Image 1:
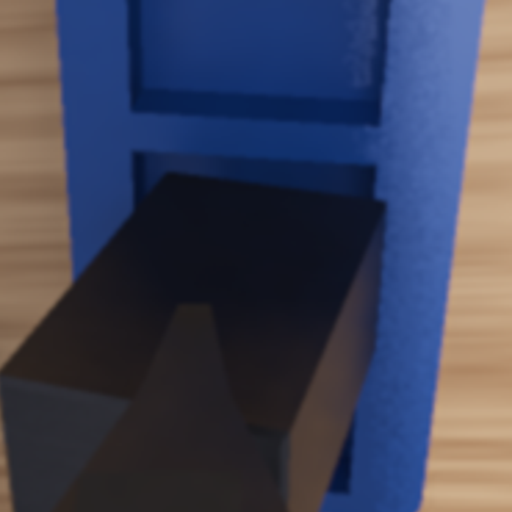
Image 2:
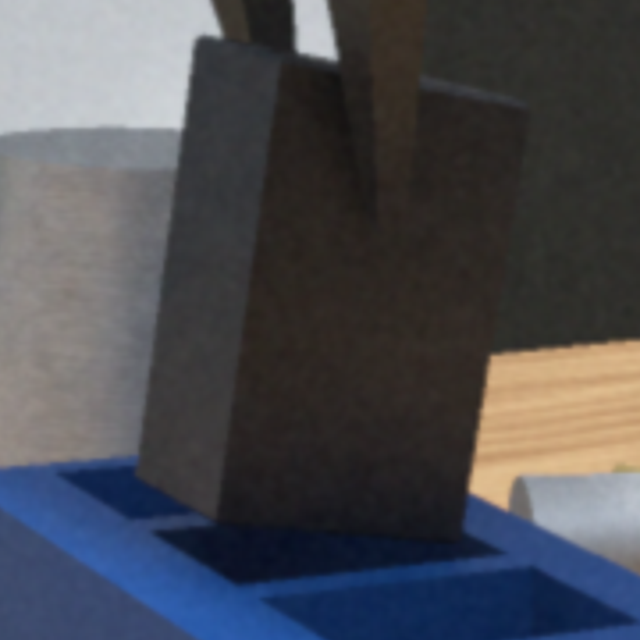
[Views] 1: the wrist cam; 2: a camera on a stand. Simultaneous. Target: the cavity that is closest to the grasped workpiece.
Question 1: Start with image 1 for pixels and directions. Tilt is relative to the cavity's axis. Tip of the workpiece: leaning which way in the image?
Right
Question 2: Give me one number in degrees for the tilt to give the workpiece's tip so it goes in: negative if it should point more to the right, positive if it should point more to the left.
+10°
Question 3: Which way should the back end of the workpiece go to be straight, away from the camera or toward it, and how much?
Toward the camera, 2 degrees.
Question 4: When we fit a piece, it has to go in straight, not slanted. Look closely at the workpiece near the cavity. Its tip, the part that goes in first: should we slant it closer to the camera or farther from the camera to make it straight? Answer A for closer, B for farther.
B
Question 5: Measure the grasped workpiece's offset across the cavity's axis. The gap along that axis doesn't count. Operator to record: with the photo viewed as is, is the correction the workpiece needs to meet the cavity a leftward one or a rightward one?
Leftward
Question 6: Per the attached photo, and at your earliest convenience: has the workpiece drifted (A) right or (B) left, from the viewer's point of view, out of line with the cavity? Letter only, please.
A
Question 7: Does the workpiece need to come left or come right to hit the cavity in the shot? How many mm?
Left, 4.7 mm
